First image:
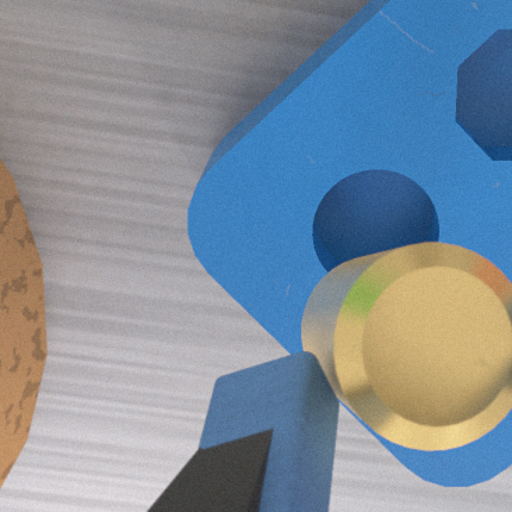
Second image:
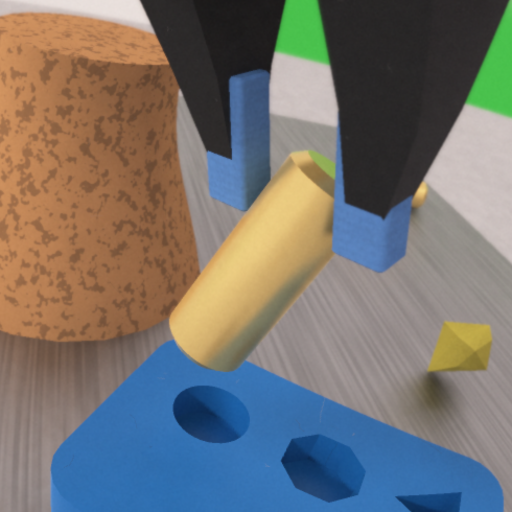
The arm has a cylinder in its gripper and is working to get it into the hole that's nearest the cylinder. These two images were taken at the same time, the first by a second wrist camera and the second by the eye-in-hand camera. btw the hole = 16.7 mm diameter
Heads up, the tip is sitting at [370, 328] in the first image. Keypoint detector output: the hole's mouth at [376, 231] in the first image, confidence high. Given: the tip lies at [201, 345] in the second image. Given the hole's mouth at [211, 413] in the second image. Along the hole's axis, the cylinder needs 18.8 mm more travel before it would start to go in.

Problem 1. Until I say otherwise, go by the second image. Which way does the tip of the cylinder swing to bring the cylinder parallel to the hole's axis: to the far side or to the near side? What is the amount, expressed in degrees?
5.5° to the far side
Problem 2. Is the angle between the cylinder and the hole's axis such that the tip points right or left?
Left
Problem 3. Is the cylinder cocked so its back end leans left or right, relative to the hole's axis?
Right
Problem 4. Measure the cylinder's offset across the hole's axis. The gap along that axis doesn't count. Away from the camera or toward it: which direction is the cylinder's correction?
Away from the camera.
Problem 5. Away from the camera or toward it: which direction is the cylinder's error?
Toward the camera.
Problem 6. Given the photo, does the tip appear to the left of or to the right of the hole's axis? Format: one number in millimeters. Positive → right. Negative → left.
-5.7
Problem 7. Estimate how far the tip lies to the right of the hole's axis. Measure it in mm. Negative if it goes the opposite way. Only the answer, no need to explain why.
-5.7
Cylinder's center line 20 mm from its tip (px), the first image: [397, 335]
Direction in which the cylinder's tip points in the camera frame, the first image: [-0.18, 0.21, 0.96]
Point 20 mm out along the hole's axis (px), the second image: [233, 343]
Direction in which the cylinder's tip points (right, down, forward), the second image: [-0.60, 0.76, 0.27]
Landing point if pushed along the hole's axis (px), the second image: [183, 411]
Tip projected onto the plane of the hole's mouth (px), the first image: [365, 275]
